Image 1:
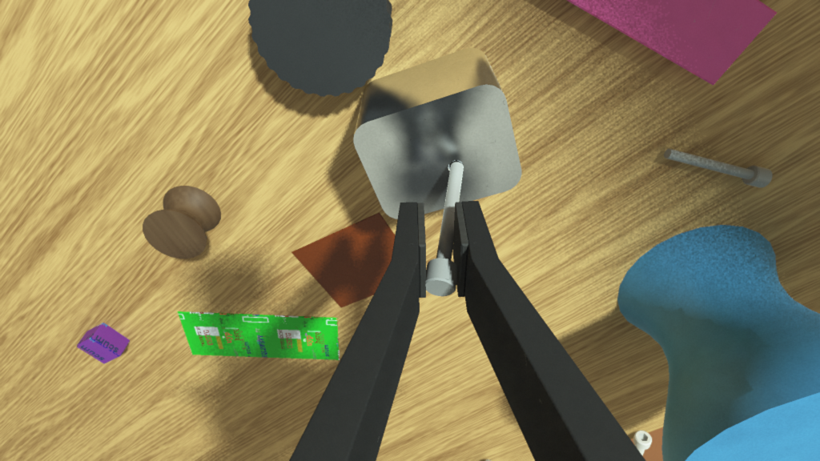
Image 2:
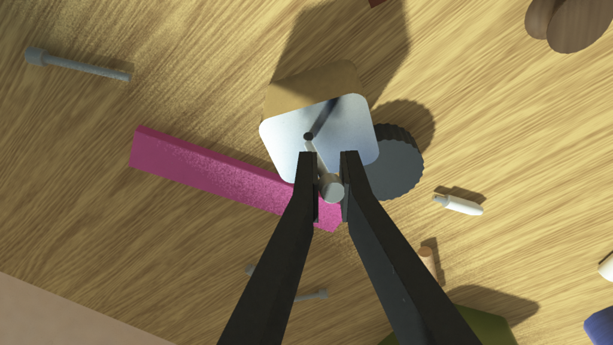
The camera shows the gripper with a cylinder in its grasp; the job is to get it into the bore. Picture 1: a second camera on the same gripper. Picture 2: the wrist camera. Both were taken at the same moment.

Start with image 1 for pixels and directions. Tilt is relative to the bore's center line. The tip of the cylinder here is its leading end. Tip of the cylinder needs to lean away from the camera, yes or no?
Yes

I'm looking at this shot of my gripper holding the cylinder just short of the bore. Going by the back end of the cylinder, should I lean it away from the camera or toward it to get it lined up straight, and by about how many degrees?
Toward the camera, 11°

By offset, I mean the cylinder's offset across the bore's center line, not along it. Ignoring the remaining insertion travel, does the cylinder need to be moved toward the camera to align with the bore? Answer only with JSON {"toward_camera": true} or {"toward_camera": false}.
{"toward_camera": false}

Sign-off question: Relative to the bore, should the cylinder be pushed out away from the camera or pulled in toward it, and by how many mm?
Out away from the camera, 2 mm

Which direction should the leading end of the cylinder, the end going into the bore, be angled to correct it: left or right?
left
